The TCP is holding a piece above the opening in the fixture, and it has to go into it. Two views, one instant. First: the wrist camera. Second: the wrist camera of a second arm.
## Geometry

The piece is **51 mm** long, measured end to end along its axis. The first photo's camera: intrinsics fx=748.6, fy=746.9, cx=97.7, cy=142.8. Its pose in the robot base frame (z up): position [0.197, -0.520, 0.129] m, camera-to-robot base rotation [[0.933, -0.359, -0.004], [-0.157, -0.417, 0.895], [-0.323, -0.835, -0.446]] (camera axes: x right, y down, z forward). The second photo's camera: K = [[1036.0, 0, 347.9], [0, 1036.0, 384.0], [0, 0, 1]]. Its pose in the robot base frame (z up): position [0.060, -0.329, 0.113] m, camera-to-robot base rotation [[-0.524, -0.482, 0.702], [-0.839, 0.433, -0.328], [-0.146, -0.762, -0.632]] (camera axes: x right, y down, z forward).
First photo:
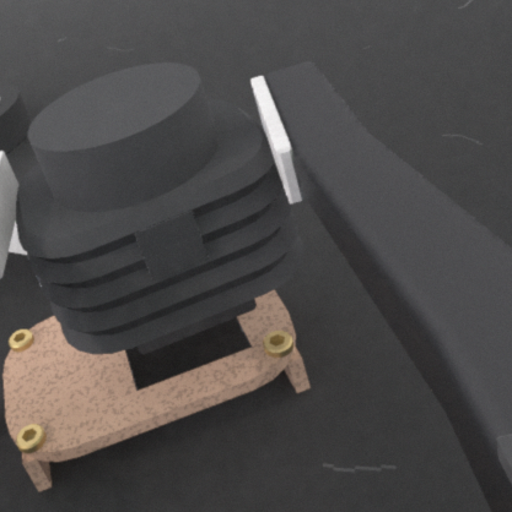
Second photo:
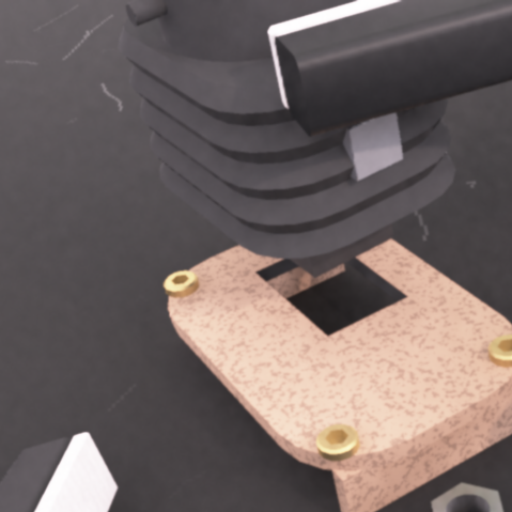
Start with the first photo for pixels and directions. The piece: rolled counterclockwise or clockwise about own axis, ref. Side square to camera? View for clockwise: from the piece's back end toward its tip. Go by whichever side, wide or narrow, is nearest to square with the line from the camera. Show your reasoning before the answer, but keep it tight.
Across its tip, its midline runs from (135, 331) to (241, 289)
Square to the camera, that would run from (135, 329) to (242, 291)
So it's rolled about 4° counterclockwise
=> counterclockwise
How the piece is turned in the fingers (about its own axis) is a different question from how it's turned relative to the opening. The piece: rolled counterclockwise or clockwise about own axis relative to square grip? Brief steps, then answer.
Across its tip, its midline runs from (135, 331) to (241, 289)
Square in the fingers, that would run from (134, 323) to (245, 297)
So it's rolled about 13° counterclockwise
=> counterclockwise
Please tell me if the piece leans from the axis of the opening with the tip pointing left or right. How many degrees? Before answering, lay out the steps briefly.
Tip at (188, 310)
50 mm back along its center line: (114, 108)
If it were straight, that would be at (115, 110)
The difference has a component of 0.3 px left
At about 5.42 px/mm, that's 0.3 / 5.42 = 0.1 mm
Its back end leans asin(0.1 / 50) = 0° that way
=> 0°
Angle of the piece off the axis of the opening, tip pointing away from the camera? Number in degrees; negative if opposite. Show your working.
Tip at (188, 310)
50 mm back along its center line: (114, 108)
If it were straight, that would be at (115, 110)
The difference has a component of 2.6 px farther from the camera
At about 2.25 px/mm, that's 2.6 / 2.25 = 1.2 mm
Its back end leans asin(1.2 / 50) = 1° that way, so its tip points closer to the camera
=> -1
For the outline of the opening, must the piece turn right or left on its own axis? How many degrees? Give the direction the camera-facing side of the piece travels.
left, 2°
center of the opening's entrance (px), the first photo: (184, 343)
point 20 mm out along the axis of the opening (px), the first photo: (158, 275)
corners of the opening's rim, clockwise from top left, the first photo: (122, 341), (228, 300), (252, 347), (136, 391)
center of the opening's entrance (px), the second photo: (328, 284)
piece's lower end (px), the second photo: (314, 231)
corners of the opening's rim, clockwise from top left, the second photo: (254, 272), (329, 237), (408, 296), (327, 336)
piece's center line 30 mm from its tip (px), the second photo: (277, 66)
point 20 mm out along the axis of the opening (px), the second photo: (309, 183)
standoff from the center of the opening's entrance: 9.0 mm
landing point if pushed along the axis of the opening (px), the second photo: (322, 274)
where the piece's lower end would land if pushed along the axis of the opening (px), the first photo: (199, 340)
